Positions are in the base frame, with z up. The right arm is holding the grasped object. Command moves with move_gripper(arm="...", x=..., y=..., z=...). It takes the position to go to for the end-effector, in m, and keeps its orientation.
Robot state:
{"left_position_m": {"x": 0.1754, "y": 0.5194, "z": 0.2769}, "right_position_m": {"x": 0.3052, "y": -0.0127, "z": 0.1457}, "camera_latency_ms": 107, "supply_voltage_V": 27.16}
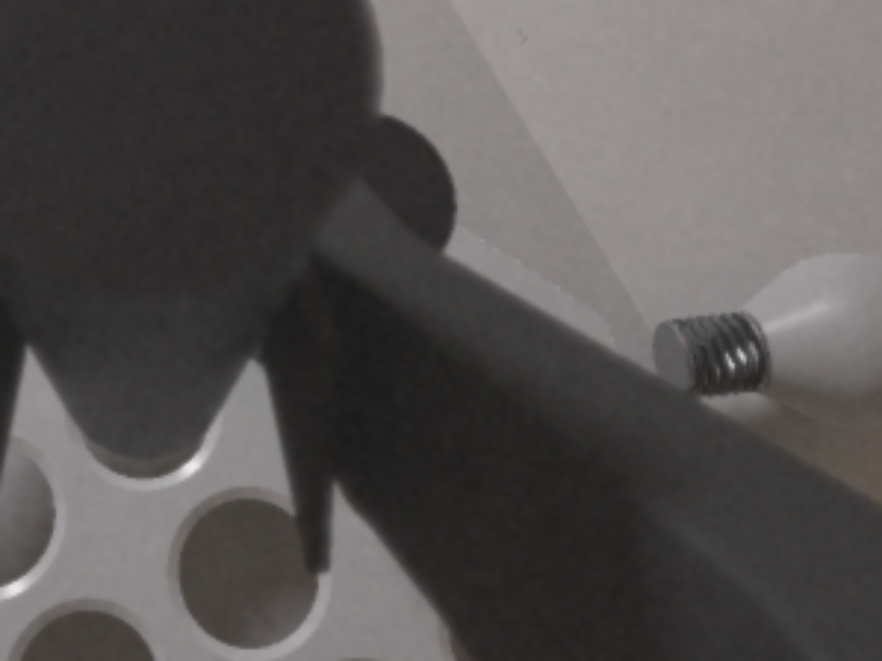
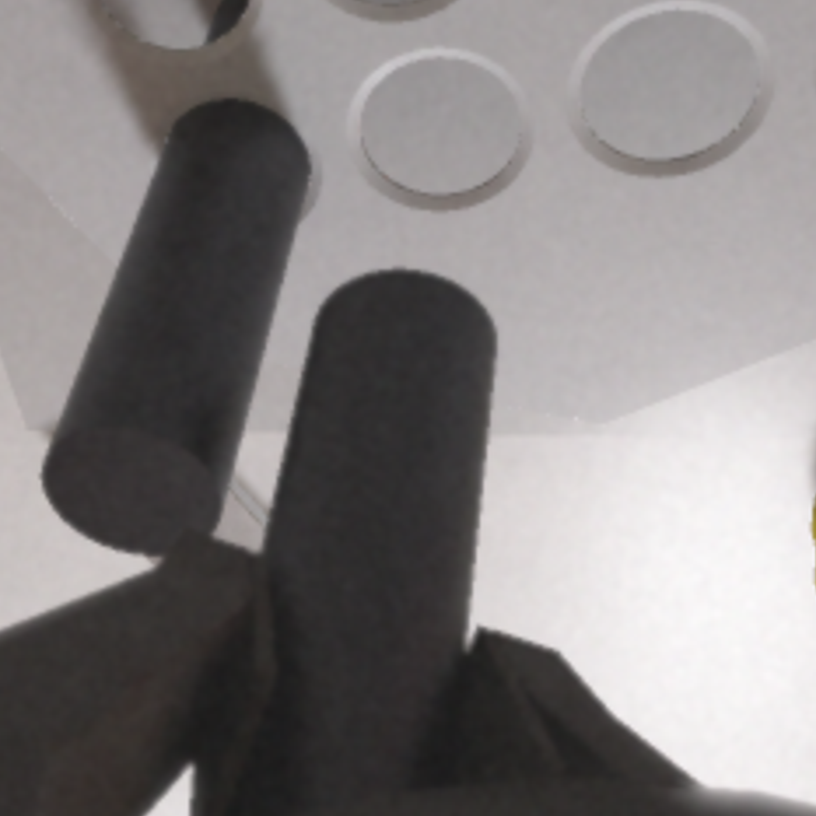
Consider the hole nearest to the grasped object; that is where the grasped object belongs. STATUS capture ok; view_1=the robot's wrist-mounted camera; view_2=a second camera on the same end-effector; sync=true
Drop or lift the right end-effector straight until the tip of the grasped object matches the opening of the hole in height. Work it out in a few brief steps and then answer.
Now at {"x": 0.3052, "y": -0.0127, "z": 0.1457}
Move by {"x": 0.0000, "y": 0.0000, "z": -0.0504}
x: 0.3052 + 0.0000 = 0.3052
y: -0.0127 + 0.0000 = -0.0127
z: 0.1457 - 0.0504 = 0.0953
Answer: move_gripper(arm="right", x=0.3052, y=-0.0127, z=0.0953)
